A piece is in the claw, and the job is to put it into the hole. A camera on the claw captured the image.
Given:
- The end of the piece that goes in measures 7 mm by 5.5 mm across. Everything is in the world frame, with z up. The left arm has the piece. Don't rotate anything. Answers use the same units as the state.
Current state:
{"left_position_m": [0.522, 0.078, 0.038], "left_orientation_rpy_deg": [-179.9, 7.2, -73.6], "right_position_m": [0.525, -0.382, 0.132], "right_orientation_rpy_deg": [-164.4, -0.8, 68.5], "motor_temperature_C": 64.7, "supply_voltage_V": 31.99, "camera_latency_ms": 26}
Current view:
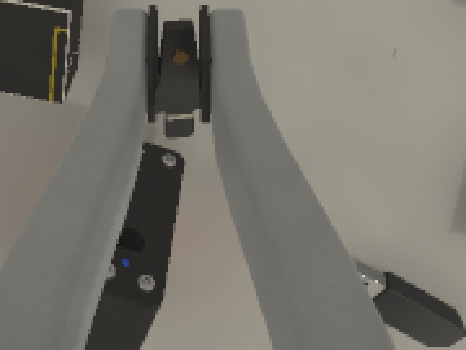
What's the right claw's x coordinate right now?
0.525
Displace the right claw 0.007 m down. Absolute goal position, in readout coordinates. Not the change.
[0.525, -0.382, 0.125]
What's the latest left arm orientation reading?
[-179.9, 7.2, -73.6]
